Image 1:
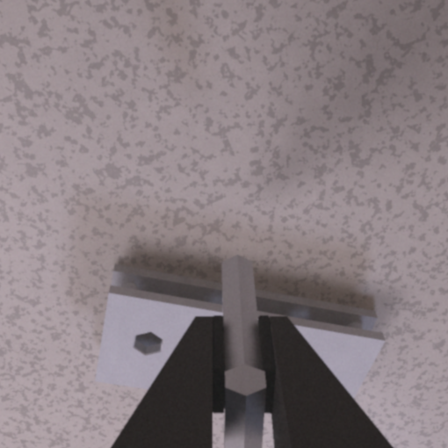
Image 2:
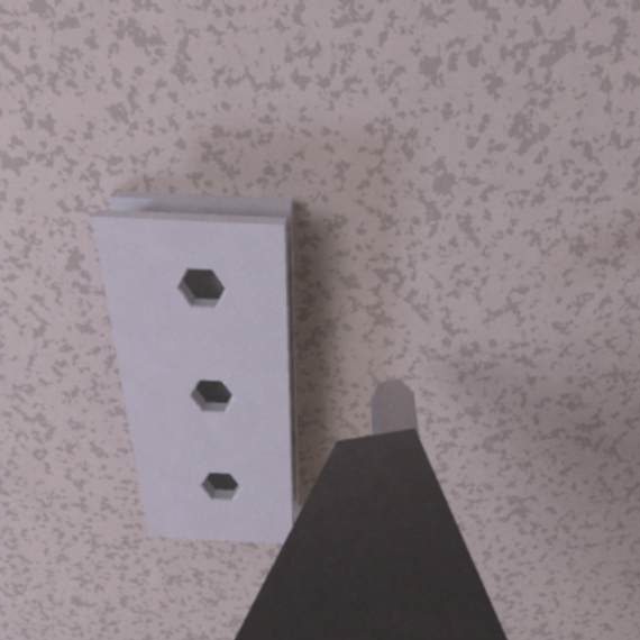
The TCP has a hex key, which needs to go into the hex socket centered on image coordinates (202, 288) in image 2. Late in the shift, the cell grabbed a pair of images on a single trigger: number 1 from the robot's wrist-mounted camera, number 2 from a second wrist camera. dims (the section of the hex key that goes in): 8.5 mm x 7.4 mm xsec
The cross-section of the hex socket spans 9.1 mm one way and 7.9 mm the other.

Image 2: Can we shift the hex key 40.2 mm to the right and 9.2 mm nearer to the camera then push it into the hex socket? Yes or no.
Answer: No. That move goes the wrong way. Tilt the hex key's rear end 3 degrees to the left, pivoting on its leading end. Twist it 13 degrees clockwise, as seen from its rear end. Move the hex key 40.2 mm to the left and 9.2 mm nearer to the camera. Then slide it straight in.
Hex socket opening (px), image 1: [148, 343]
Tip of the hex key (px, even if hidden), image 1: [236, 268]
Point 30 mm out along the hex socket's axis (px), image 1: [139, 423]
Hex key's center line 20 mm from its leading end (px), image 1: [239, 316]
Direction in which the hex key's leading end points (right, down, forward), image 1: [0.00, -0.58, 0.81]
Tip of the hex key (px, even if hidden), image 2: [392, 395]
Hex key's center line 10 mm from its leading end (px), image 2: [394, 424]
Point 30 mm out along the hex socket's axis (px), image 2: [163, 371]
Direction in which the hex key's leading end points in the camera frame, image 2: [0.00, -0.58, 0.81]
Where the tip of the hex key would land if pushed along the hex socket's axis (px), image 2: [392, 372]
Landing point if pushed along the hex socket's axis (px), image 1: [235, 249]

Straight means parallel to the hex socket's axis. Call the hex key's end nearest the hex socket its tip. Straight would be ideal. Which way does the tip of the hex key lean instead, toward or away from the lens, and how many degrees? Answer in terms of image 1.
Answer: Away from the lens, 3°

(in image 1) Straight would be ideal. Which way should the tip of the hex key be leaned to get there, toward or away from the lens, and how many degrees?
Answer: Toward the lens, 3°

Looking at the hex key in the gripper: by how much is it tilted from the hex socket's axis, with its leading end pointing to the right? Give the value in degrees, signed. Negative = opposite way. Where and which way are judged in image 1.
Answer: 0
